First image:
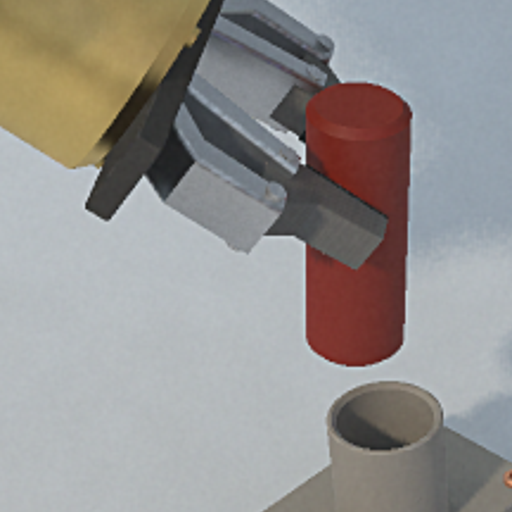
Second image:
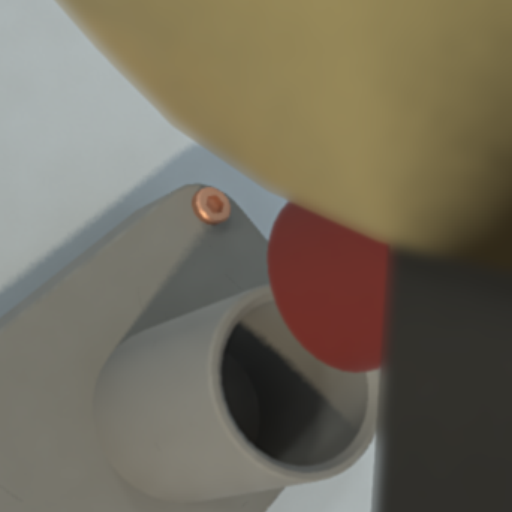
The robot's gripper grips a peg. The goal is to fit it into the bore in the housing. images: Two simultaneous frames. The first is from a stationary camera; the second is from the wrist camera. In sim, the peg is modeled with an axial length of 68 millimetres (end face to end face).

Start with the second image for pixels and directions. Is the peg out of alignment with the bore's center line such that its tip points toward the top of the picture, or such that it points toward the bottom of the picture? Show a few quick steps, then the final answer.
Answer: Tip at (334, 283)
10 mm back along its center line: (389, 267)
If it were straight, that would be at (384, 265)
The difference has a component of 3.0 px toward the bottom of the picture
At about 8.15 px/mm, that's 3.0 / 8.15 = 0.4 mm
Its rear end leans asin(0.4 / 10) = 2° that way, so its tip points toward the top of the picture
So: Up
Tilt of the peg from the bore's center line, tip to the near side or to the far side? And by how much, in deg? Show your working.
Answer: If it were straight, the peg would be seen about 40° from end-on
It's seen about 44° from end-on
Its rear end leans 44 - 40 = 4° to the far side, so its tip points to the near side
So: Near side, 4°
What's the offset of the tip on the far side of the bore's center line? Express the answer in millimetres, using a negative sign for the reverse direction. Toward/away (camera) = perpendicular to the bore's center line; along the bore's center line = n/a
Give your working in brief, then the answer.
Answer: The second image: tip at (334, 283), bore at (304, 380)
The first image: tip at (355, 341), bore at (384, 416)
Let g be the gap along the axis, d the offset away from the second image's camera, and s the offset downward in the second image
s ≈ -11.3 mm
In the second image it looks 7.3 mm out along the axis: 0.6 g + 0.8 d + 0.05 s = 7.3
In the first image it looks -5.7 mm across the axis (right is positive): 0.95 d + 0.31 s = -5.7
Solving: g = 16.2 mm, d = -2.3 mm
So: -2.3
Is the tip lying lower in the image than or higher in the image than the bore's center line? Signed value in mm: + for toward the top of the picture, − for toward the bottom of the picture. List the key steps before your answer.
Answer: Tip at (334, 283), bore at (304, 380)
Gap along the axis ≈ 16.3 mm
Pushed straight in, it lands at (263, 309)
Its miss has a component of 80.8 px toward the top of the picture
Scale that way ≈ 7.13 px/mm
Offset = 80.8 / 7.13 = 11.3 mm
So: 11.3
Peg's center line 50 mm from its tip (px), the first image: (357, 172)
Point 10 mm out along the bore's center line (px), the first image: (382, 384)
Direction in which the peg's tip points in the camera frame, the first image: [-0.12, 0.76, 0.63]
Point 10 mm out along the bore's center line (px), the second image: (347, 368)
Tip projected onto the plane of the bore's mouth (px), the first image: (360, 393)
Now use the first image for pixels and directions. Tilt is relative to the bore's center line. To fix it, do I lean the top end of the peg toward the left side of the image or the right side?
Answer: Left side
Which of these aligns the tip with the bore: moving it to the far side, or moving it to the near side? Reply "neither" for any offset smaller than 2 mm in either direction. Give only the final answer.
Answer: Near side
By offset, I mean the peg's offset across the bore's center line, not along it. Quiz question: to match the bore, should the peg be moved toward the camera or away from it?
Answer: Toward it
